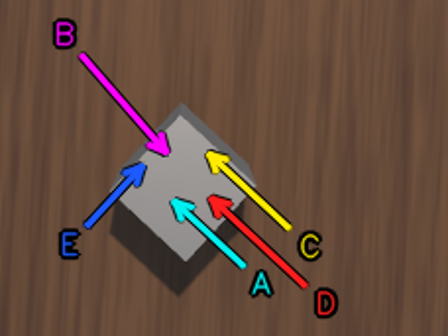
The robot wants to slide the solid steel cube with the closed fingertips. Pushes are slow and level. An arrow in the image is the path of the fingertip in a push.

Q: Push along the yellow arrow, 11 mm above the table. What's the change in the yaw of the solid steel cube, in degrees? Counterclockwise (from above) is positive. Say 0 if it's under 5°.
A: 47
